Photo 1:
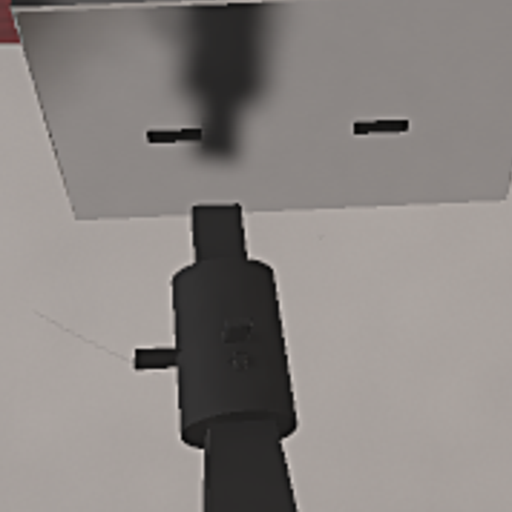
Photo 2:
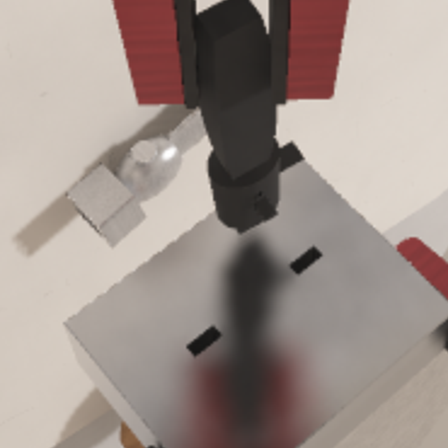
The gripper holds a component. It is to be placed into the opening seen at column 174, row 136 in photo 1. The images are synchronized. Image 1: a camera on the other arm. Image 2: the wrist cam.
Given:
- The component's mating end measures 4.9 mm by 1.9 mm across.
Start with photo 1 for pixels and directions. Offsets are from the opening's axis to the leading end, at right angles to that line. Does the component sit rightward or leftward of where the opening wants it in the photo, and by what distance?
Rightward, 4 mm
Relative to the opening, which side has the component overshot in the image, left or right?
Right
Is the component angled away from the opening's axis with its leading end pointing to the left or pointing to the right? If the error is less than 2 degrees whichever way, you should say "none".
Left
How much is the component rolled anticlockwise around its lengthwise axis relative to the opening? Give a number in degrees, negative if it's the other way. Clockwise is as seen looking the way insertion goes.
-9
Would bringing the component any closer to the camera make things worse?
No
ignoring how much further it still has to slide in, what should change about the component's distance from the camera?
make it closer
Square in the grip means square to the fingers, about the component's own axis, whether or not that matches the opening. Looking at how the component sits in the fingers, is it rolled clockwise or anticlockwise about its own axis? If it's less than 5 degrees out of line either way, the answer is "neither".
Anticlockwise
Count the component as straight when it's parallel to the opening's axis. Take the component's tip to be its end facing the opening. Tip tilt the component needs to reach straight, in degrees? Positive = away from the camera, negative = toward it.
-4°
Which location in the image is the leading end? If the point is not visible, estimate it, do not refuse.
(215, 209)
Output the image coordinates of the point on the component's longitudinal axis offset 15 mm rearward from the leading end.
(230, 344)
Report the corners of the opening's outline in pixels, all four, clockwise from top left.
(145, 130), (200, 128), (202, 141), (148, 143)
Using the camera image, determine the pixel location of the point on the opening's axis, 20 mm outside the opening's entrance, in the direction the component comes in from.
(170, 330)
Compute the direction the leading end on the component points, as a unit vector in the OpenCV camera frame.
[-0.14, -0.75, 0.65]
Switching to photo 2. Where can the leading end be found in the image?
(250, 222)
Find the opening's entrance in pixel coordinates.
(306, 260)
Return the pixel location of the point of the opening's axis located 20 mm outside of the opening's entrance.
(310, 196)
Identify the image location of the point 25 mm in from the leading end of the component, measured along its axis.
(243, 153)
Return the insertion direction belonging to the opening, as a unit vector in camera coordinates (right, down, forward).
[-0.01, 0.55, 0.83]
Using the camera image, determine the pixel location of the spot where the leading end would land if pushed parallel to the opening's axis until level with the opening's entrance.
(250, 231)
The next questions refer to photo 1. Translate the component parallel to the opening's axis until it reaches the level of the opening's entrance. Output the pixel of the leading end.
(215, 183)
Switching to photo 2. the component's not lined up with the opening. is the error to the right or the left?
to the left
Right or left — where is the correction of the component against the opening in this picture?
Right
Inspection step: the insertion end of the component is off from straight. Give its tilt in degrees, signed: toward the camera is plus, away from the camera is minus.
-6°
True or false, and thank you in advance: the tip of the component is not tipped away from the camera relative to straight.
False
